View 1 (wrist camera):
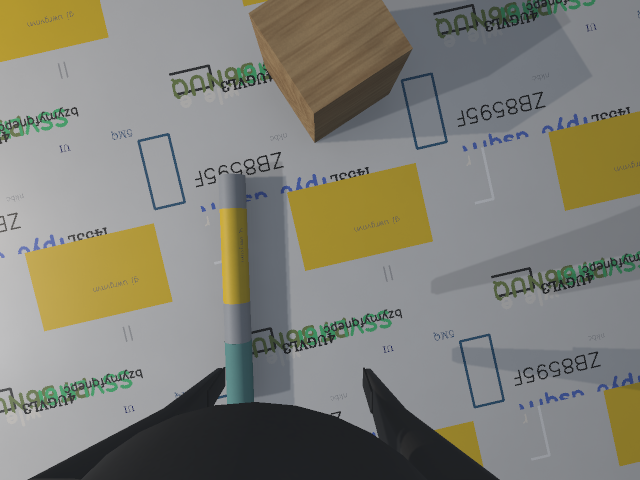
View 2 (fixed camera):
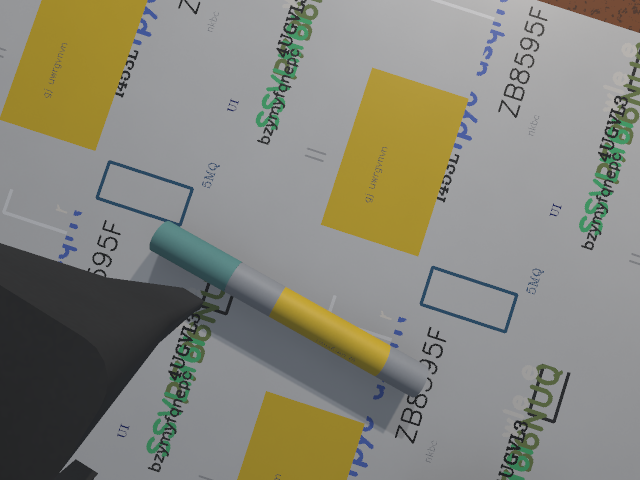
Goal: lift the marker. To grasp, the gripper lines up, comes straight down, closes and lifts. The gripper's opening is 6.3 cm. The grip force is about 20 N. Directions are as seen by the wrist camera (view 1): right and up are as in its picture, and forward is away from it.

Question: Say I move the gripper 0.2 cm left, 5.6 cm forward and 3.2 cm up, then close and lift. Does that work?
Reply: No

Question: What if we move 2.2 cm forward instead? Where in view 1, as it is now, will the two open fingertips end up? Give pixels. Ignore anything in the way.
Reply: [236, 360] and [357, 360]

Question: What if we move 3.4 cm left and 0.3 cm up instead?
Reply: [151, 369] and [288, 370]

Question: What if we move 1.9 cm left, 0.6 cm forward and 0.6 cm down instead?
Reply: [189, 383] and [321, 383]

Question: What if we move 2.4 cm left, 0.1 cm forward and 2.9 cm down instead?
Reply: [174, 438] and [310, 438]
